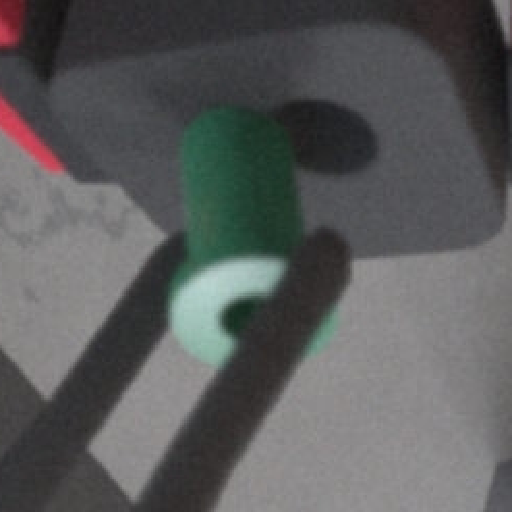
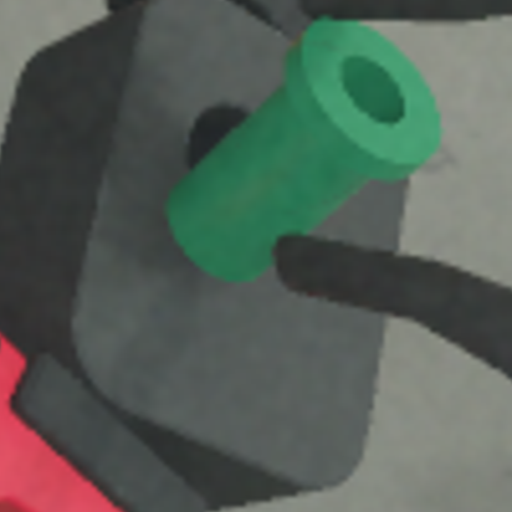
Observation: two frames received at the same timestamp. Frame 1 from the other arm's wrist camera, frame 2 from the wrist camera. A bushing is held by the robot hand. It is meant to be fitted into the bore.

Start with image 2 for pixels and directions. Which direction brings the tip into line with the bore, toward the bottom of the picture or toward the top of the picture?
up
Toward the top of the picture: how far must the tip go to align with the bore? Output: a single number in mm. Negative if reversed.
4.0
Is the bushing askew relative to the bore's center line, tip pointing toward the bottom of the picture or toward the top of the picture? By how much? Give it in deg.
down, 18°
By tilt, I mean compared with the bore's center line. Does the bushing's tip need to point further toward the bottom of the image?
No
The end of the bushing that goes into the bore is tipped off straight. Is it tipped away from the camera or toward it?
toward
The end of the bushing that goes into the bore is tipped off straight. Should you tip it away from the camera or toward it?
away
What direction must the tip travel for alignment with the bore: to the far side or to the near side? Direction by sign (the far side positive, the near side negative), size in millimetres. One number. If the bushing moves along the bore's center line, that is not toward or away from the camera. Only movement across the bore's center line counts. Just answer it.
5.6
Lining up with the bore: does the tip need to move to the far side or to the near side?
far side
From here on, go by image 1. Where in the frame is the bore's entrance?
(322, 141)
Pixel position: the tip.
(237, 153)
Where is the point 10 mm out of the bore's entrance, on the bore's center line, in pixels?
(307, 245)
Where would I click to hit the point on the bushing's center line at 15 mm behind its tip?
(253, 290)
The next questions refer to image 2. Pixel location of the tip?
(218, 229)
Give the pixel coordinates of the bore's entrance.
(238, 163)
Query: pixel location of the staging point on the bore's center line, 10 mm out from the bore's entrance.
(328, 129)
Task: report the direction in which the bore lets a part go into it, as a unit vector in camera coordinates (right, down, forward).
[-0.70, 0.23, 0.68]
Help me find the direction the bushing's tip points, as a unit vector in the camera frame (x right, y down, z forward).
[-0.63, 0.53, 0.57]
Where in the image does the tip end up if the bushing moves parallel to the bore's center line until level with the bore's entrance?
(204, 234)
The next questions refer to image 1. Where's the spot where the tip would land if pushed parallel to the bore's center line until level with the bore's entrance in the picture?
(240, 137)
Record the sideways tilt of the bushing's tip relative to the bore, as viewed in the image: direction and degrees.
Left, 12°
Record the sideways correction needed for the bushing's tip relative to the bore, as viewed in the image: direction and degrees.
Right, 12°
